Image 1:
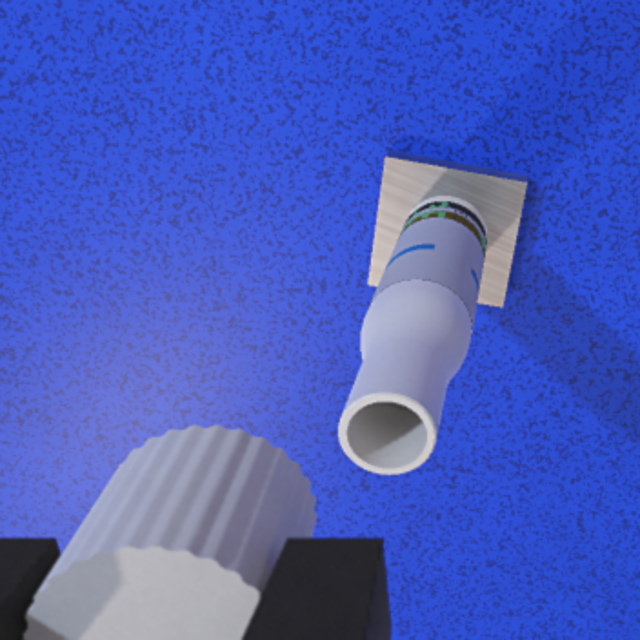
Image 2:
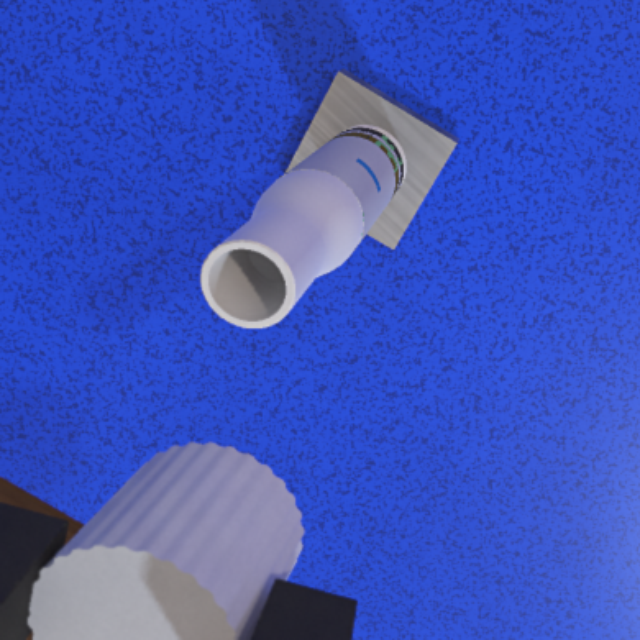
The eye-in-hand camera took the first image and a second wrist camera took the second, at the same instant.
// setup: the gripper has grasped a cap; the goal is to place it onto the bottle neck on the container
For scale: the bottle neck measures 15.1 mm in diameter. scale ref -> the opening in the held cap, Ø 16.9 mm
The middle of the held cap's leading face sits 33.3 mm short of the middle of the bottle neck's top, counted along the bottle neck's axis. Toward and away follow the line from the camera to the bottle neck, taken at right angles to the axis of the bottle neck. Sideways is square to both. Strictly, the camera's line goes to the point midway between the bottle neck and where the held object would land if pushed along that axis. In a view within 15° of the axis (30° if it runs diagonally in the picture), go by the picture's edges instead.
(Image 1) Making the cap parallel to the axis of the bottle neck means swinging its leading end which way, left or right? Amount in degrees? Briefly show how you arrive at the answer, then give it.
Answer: Leading end at [214, 509]
10 mm back along its center line: [184, 576]
If it were straight, that would be at [178, 576]
The difference has a component of 5.7 px right
At about 10.3 px/mm, that's 5.7 / 10.3 = 0.6 mm
Its tail end leans asin(0.6 / 10) = 3° that way, so its leading end points left
Final answer: right, 3°

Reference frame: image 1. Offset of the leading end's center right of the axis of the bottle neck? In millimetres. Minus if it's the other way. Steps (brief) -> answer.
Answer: Leading end at [214, 509], bottle neck at [387, 435]
Gap along the axis ≈ 33.3 mm
Pushed straight on, it lands at [296, 356]
Its miss has a component of 113.6 px left
Scale that way ≈ 6.72 px/mm
Offset = 113.6 / 6.72 = 16.9 mm
Final answer: -16.9

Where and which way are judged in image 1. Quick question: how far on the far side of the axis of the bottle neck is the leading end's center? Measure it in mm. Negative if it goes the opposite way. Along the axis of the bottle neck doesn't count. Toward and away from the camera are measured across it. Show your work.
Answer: Image 1: leading end at [214, 509], bottle neck at [387, 435]
Image 2: leading end at [216, 520], bottle neck at [247, 285]
Let g be the gap along the axis, d the offset away from image 1's camera, and s the offset to the right in image 1
s ≈ -16.9 mm
In image 1 it looks 12.0 mm out along the axis: 0.59 g + 0.8 d + 0.08 s = 12.0
In image 2 it looks 23.5 mm out along the axis: 0.51 g - 0.86 d + 0.03 s = 23.5
Solving: g = 33.5 mm, d = -8.0 mm
Final answer: -8.0
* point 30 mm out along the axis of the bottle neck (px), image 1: [343, 583]
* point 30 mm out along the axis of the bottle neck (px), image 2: [153, 380]
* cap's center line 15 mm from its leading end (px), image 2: [149, 612]
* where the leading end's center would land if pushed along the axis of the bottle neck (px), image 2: [300, 384]

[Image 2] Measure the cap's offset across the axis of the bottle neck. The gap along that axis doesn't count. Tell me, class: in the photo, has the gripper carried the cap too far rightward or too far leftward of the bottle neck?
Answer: It has carried it too far rightward.

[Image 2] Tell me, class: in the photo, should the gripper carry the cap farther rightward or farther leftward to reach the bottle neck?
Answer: It should carry it farther leftward.

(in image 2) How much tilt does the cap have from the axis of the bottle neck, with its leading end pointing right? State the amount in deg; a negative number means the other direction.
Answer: 3

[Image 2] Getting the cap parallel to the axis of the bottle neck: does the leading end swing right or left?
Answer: left
